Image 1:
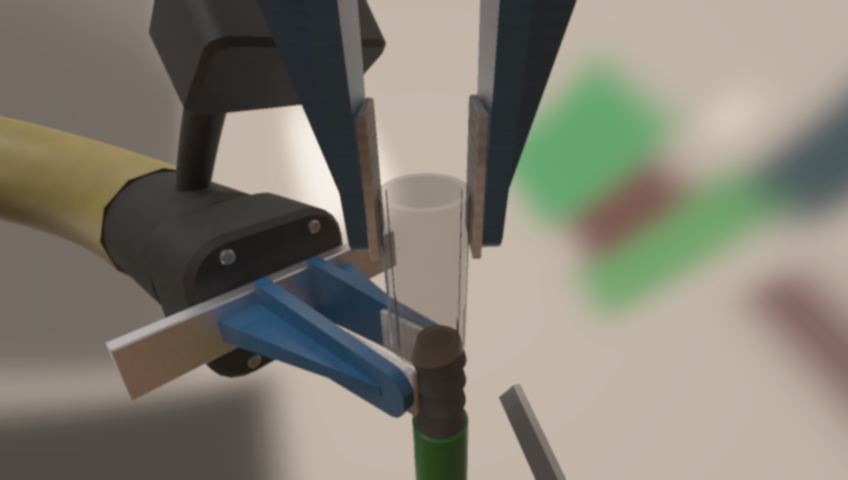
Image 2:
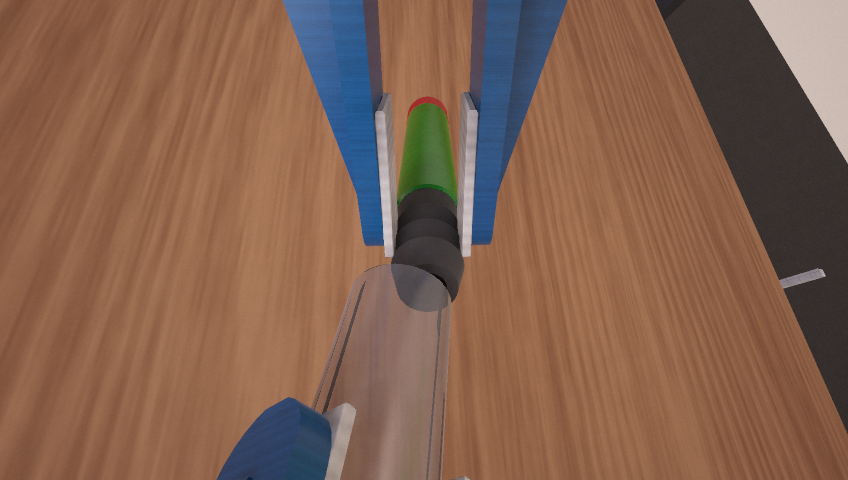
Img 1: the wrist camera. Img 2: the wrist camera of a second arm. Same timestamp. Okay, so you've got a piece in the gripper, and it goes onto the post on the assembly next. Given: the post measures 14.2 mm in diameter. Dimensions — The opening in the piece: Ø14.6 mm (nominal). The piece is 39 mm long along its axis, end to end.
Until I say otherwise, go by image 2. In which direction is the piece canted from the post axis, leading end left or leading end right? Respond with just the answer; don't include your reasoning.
right
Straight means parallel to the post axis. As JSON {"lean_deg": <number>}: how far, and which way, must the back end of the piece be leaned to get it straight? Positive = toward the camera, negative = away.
{"lean_deg": 5.1}
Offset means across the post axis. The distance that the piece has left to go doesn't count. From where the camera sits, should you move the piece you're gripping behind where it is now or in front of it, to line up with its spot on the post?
In front
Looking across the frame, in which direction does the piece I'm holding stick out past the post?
To the left.
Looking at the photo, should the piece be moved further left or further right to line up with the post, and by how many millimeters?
Further right, 4.7 mm
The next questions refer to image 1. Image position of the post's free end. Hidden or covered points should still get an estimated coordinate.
(438, 338)
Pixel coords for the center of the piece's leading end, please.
(428, 340)
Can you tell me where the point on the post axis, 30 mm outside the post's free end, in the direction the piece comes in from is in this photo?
(436, 227)
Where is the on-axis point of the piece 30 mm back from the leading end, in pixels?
(425, 231)
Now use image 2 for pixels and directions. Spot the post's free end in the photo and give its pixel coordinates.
(427, 288)
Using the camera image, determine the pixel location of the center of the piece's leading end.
(400, 301)
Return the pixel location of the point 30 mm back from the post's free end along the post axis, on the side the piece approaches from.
(427, 451)
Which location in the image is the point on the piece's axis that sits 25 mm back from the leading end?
(373, 443)
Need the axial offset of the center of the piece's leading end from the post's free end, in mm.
2.6 mm
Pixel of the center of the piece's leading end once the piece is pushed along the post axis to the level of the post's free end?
(401, 291)
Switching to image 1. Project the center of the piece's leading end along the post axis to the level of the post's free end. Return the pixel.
(428, 348)
